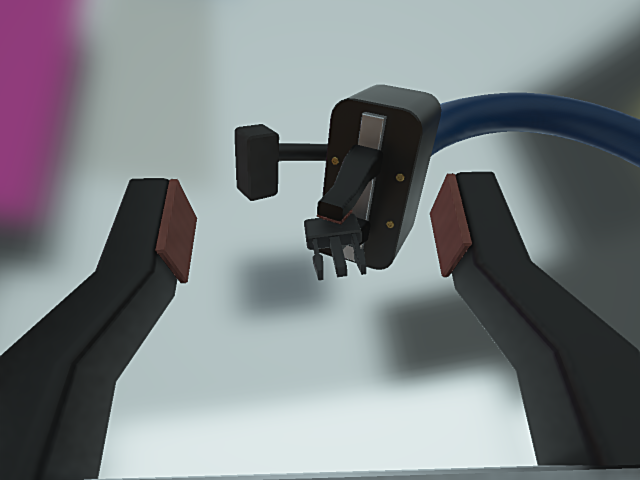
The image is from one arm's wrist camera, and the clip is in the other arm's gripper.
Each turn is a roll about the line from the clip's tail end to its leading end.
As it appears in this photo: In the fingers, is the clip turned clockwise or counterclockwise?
Counterclockwise
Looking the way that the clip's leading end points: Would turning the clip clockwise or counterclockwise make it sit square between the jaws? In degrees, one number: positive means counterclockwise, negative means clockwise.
10
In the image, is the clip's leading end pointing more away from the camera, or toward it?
Toward
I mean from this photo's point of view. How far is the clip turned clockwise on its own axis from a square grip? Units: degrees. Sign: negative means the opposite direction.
-10
